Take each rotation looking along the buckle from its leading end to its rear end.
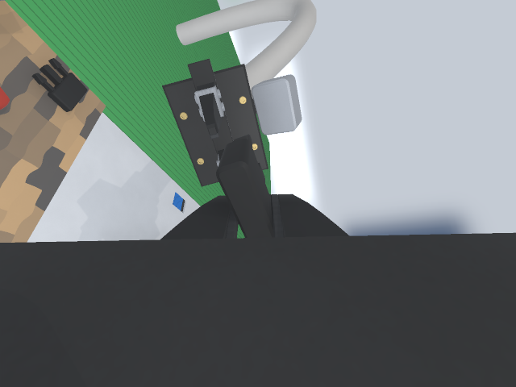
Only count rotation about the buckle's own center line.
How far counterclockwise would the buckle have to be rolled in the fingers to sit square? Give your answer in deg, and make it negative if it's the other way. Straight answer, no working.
+17
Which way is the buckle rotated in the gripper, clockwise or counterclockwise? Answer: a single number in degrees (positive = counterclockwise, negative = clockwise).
-17
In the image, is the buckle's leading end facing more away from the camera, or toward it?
Away
